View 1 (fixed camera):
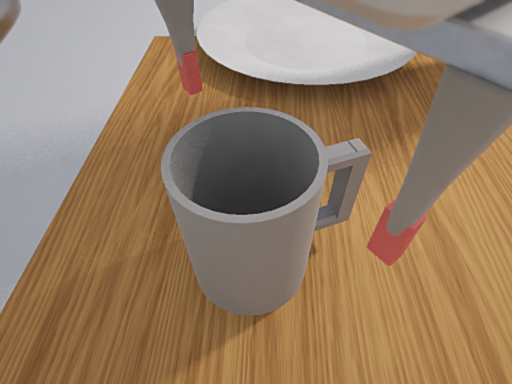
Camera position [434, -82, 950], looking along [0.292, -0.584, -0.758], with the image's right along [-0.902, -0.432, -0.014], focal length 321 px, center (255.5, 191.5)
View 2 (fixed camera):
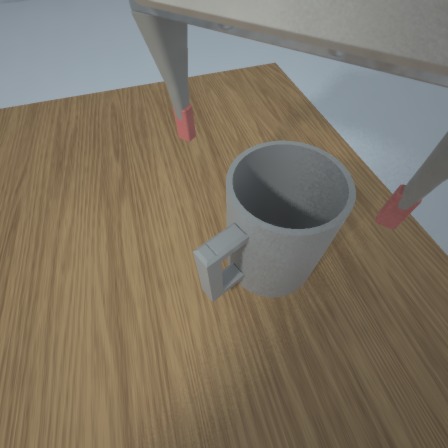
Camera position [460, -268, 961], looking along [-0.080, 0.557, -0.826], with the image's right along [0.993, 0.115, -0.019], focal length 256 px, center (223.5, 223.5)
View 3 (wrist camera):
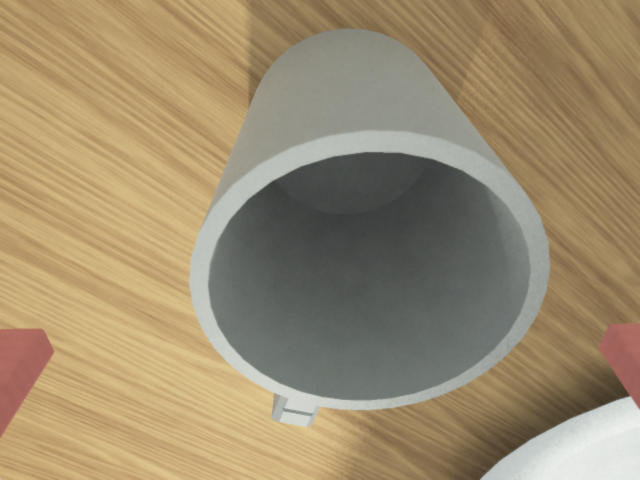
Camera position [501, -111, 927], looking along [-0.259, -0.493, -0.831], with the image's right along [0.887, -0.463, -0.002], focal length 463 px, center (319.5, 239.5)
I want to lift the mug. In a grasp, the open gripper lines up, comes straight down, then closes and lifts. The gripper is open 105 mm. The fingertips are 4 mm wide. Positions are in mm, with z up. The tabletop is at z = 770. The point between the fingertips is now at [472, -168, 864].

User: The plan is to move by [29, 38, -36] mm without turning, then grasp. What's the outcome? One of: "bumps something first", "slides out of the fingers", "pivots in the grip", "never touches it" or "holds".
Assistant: never touches it

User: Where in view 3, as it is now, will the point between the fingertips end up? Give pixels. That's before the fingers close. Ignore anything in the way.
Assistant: [366, 35]

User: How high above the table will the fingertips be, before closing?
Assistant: 59 mm

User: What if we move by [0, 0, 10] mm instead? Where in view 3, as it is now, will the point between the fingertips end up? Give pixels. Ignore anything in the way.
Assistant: [325, 379]

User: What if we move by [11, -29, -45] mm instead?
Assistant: [402, 275]

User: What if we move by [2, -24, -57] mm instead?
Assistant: [364, 251]

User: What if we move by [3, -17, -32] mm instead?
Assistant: [362, 286]

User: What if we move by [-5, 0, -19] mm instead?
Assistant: [304, 283]

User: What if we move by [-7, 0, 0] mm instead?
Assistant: [291, 350]
